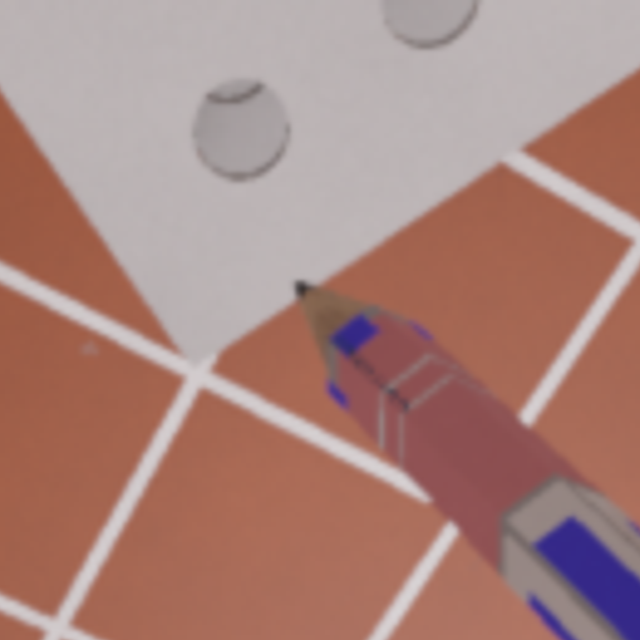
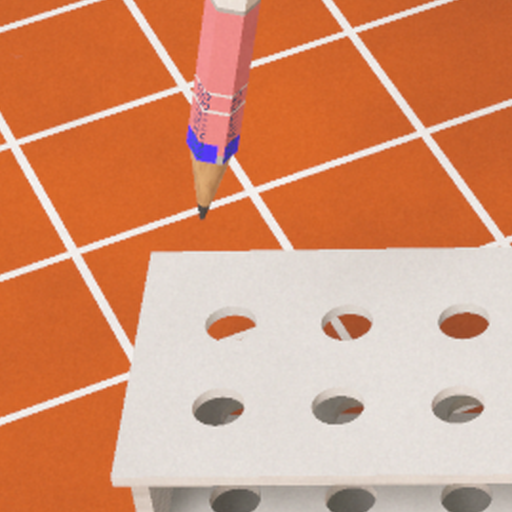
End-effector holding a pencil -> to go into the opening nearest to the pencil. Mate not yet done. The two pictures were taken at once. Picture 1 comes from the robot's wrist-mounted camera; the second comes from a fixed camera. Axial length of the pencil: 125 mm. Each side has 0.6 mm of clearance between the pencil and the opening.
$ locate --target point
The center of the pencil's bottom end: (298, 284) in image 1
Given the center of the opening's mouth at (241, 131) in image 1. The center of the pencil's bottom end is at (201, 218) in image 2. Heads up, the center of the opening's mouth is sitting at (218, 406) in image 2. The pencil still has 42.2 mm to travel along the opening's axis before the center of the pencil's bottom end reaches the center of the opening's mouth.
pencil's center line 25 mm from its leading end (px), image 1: (414, 399)
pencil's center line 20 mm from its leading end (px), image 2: (214, 131)
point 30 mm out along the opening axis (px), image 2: (194, 276)
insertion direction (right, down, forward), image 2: [0.06, 0.65, 0.75]
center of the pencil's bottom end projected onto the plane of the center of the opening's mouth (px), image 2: (234, 406)
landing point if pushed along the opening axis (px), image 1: (265, 111)
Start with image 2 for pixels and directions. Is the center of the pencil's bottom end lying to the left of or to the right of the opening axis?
right
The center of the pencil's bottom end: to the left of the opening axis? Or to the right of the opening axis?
right
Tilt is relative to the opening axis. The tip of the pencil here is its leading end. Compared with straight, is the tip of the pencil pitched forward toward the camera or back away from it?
The tip is pitched back away from the camera.
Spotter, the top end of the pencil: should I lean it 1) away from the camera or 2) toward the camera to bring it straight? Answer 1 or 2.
1
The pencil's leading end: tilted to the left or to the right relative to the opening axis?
left
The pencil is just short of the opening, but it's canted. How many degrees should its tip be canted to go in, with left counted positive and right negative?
-12.0°
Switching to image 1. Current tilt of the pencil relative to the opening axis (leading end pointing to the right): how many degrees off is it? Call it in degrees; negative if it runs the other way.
-15.1
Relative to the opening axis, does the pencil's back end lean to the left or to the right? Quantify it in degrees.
right, 15.1 degrees
